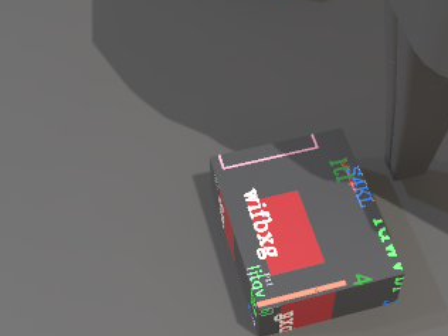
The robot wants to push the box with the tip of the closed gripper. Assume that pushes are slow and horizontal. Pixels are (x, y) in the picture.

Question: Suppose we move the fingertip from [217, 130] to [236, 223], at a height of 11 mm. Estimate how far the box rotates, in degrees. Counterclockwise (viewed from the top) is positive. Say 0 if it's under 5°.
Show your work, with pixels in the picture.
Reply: In the picture, it goes mostly down.
The center of mass is at [301, 228].
The push's line passes left of the center of mass.
Pushing down, left of the center of mass, turns it counterclockwise.
Answer: 24
